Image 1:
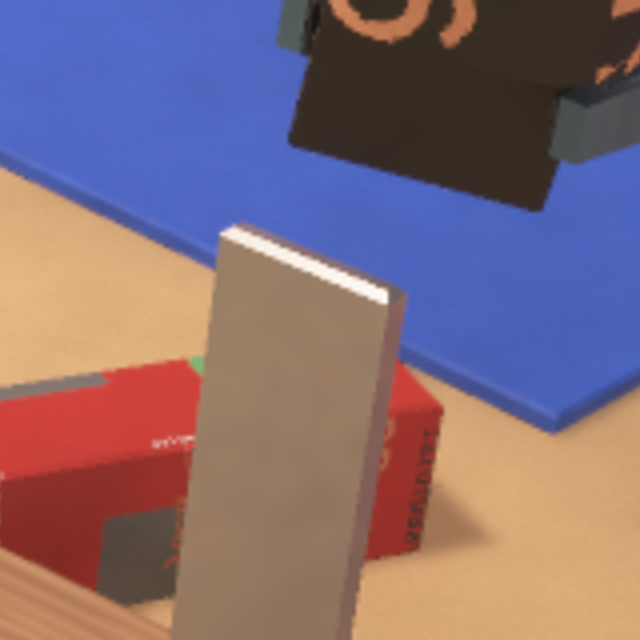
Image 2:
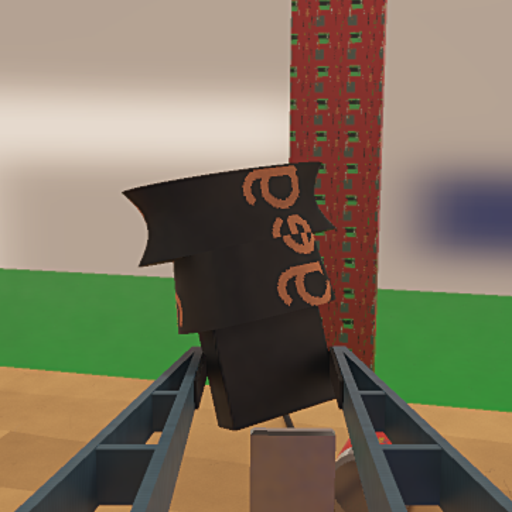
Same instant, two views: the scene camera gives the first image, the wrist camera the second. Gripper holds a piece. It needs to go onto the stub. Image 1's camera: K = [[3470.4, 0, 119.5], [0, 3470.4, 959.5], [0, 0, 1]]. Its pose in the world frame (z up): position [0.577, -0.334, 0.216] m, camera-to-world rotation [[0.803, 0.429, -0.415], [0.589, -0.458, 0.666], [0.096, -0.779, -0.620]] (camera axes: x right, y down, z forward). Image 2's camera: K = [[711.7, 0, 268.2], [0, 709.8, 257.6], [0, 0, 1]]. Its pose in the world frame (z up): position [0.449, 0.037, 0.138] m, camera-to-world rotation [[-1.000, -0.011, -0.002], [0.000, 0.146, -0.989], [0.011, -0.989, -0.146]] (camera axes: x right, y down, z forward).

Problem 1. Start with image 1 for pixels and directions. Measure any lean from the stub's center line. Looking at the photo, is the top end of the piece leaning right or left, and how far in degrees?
Right, 7°
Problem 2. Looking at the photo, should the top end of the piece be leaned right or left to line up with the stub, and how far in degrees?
Left, 7°
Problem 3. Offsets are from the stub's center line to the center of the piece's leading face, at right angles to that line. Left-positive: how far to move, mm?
7.5 mm
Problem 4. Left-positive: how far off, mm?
-7.5 mm
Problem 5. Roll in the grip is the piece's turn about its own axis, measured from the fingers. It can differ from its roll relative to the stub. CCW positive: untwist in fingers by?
-26°
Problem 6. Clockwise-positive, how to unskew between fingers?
+26°
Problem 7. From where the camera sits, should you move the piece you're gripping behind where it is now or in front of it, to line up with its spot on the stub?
In front
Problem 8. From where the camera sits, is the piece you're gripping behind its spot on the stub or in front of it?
Behind
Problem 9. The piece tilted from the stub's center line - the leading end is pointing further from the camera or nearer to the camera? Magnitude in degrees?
15 deg further
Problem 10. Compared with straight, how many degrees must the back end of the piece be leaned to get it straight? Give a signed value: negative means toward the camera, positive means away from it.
+15°
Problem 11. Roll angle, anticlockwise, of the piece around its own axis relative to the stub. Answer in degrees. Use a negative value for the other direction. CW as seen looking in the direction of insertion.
+27
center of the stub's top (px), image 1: (314,256)
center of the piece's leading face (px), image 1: (419,151)
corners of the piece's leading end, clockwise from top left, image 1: (300,87), (552,155), (541,217), (284,147)
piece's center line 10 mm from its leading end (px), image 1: (449,59)
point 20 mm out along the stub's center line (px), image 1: (346,33)
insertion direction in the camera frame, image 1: [-0.10, 0.78, 0.62]
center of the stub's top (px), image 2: (292,429)
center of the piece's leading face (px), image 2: (279,412)
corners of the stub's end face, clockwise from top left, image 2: (254,427), (331,428), (332,431), (254,430)
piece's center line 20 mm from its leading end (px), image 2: (256,309)
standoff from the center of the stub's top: 7.3 mm
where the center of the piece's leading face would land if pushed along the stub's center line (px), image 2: (278,449)
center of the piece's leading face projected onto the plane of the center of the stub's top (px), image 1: (407,230)
